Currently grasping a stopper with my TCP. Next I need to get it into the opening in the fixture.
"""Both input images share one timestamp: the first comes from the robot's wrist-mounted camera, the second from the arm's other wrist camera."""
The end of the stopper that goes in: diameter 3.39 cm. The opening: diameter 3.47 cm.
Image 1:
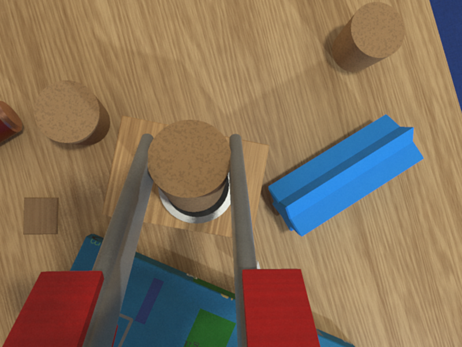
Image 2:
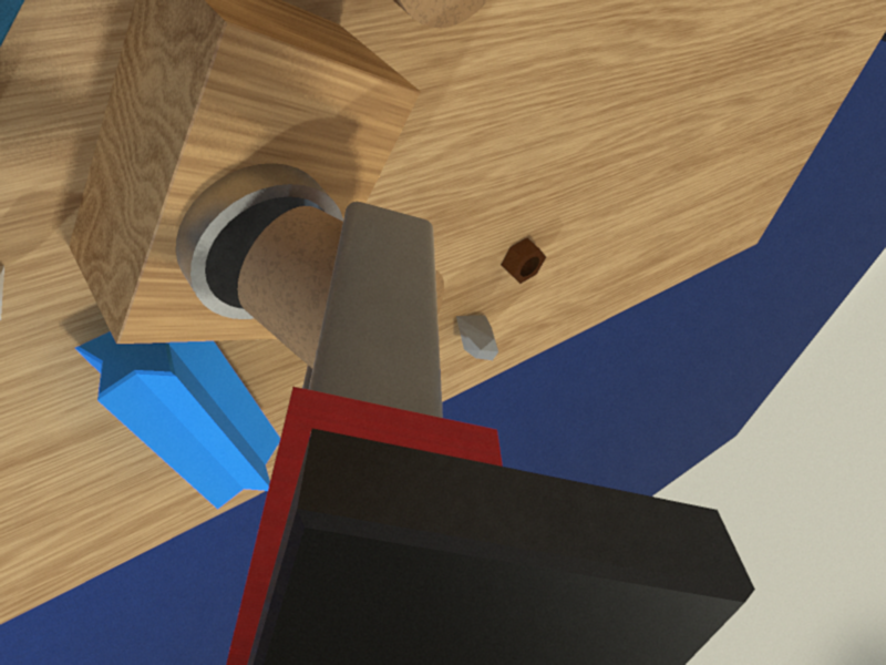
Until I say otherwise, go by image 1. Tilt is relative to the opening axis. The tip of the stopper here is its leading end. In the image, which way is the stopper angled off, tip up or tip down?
Tip down

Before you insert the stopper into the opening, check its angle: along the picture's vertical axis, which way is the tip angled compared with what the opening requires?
Down

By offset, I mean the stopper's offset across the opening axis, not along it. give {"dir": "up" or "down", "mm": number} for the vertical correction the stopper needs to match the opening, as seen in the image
{"dir": "down", "mm": 1.0}

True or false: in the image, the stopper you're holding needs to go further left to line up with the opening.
False

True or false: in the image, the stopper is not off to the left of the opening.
False

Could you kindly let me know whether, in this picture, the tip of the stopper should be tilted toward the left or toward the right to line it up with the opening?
The tip should be tilted toward the left.

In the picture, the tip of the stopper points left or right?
right
